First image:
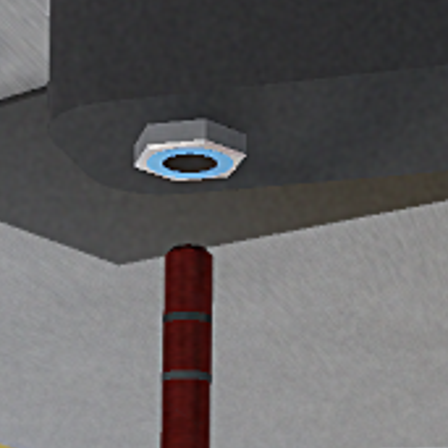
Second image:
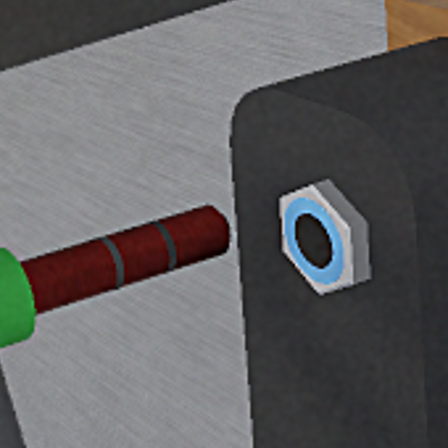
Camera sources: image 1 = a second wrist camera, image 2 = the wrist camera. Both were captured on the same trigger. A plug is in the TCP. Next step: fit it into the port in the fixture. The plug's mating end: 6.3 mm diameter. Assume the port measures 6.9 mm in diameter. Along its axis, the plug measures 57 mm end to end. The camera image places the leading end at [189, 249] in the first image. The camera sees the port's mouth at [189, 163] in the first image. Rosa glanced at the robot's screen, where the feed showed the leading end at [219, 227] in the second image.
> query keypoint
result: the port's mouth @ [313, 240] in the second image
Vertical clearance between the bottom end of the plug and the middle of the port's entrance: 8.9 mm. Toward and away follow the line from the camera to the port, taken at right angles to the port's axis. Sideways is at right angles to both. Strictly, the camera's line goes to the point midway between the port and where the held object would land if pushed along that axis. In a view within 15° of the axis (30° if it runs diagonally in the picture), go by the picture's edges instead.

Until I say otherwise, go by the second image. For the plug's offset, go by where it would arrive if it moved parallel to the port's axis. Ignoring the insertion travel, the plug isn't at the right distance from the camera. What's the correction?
Bring it closer to the camera.
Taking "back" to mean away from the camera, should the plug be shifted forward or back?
forward
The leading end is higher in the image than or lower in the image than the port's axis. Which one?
Higher
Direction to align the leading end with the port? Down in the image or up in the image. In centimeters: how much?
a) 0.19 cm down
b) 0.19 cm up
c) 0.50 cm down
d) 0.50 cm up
c
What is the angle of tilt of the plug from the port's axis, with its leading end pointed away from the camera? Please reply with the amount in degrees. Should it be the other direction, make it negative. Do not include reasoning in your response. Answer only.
1
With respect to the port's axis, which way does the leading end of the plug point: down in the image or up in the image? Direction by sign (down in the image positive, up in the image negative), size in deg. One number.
1
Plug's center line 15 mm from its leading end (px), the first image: [186, 363]
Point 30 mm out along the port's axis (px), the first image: [188, 401]
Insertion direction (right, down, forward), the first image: [0.00, -0.99, 0.14]
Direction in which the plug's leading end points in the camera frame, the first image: [0.02, -0.99, 0.14]
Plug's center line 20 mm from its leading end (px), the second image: [84, 270]
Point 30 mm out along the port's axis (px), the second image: [109, 311]
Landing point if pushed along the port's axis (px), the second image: [276, 209]
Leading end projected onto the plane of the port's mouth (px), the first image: [189, 182]
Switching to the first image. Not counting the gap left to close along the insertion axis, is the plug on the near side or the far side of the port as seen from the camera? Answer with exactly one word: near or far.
far
